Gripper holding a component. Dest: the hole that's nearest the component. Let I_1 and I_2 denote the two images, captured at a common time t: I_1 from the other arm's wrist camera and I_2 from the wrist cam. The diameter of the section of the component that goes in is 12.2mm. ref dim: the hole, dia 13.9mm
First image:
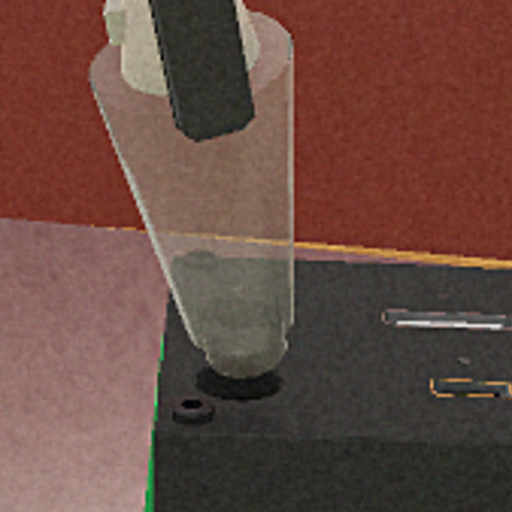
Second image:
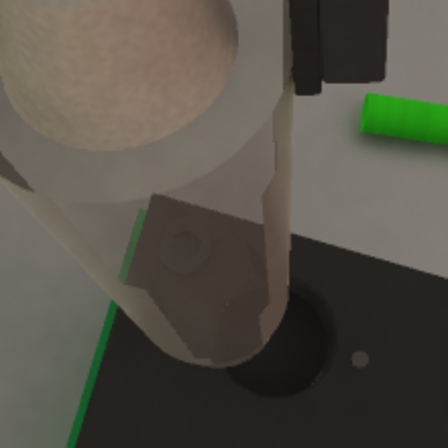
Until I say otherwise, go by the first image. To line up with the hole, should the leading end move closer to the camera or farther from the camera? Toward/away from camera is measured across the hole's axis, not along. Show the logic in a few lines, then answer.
Leading end at (246, 352), hole at (238, 380)
Gap along the axis ≈ 8.0 mm
Pushed straight in, it lands at (244, 400)
Its miss has a component of 19.0 px closer to the camera
Scale that way ≈ 2.75 px/mm
Offset = 19.0 / 2.75 = 6.9 mm
Final answer: farther

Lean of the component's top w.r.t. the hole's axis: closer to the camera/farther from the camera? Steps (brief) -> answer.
If it were straight, the component would be seen about 66° from end-on
It's seen about 49° from end-on
Its top leans 66 - 49 = 17° closer to the camera, so its leading end points farther from the camera
Final answer: closer

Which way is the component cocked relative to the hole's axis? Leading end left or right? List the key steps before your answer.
Leading end at (246, 352)
30 mm back along its center line: (216, 192)
If it were straight, that would be at (255, 163)
The difference has a component of 37.5 px left
At about 7.04 px/mm, that's 37.5 / 7.04 = 5.3 mm
Its top leans asin(5.3 / 30) = 10° that way, so its leading end points right
Final answer: right
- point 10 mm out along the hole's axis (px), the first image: (240, 322)
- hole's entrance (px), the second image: (276, 336)
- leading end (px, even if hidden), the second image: (222, 317)
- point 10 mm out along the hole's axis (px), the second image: (287, 323)
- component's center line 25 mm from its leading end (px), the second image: (181, 211)
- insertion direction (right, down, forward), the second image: [-0.15, 0.23, 0.96]
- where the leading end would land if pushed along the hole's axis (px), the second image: (216, 328)

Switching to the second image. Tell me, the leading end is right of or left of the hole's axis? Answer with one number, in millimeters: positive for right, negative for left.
-7.0

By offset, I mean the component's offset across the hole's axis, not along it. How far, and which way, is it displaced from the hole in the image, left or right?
7.0 mm left

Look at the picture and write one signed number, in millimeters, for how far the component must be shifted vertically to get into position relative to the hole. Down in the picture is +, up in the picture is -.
+0.7 mm

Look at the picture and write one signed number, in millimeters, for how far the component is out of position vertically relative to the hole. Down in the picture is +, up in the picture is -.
-0.7 mm
